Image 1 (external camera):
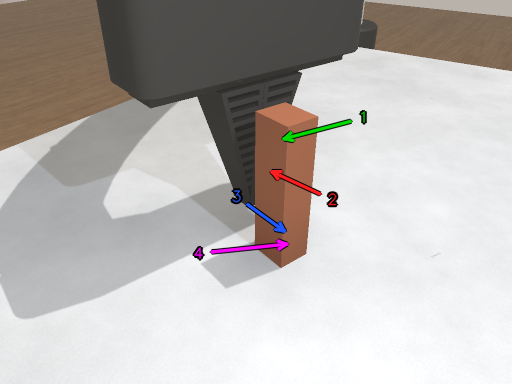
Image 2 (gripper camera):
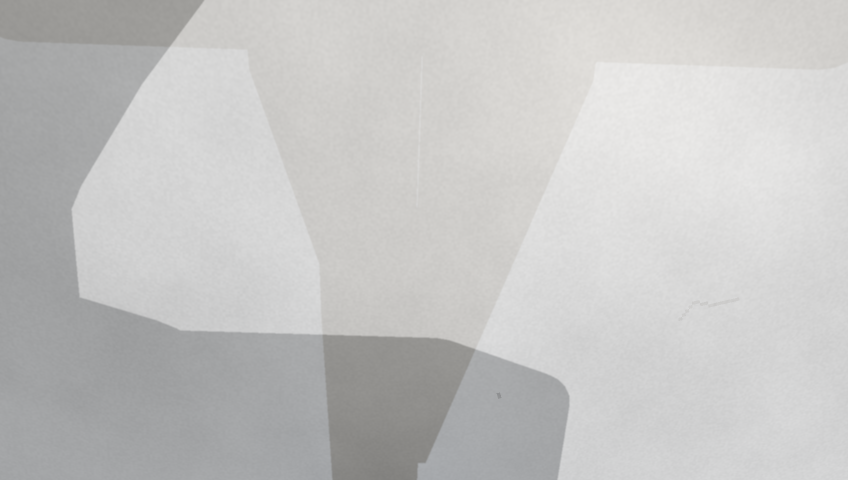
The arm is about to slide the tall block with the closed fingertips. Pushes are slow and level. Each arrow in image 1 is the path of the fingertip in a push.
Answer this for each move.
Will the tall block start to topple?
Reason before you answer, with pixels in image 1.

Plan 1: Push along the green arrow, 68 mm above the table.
Center of mass: [283, 188]
Path: [350, 121] to [284, 138]
The push is 68 mm up, and the edge of the base is 9 mm past the center of mass.
Tipping takes table friction over about 0.1, and most tables have more.
Answer: Yes
